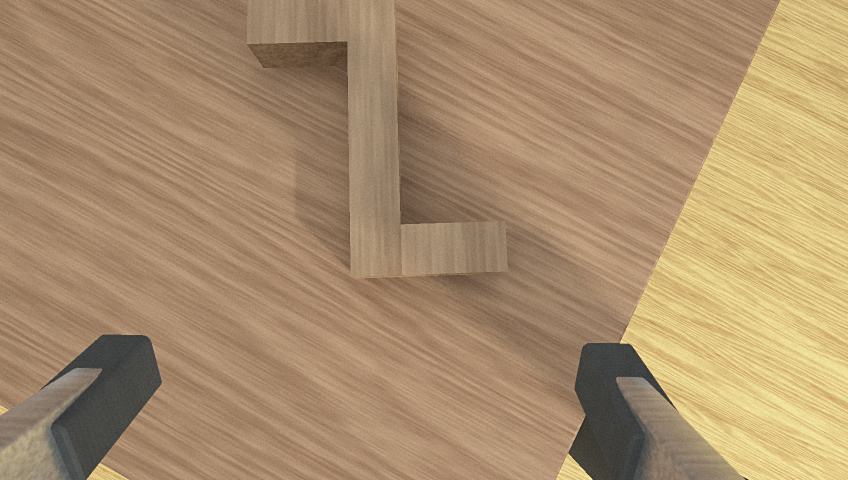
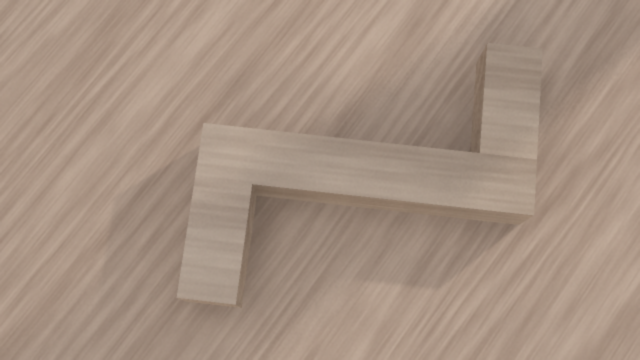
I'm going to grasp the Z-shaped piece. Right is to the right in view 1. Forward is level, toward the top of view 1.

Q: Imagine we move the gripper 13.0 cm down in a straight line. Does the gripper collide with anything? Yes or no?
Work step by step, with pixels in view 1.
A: Path of the gripper's tip: (368, 363) to (398, 322)
Height above the table: 12.7 cm to -0.3 cm
After 12.4 cm, a finger hits the table at (292, 331).
Answer: Yes
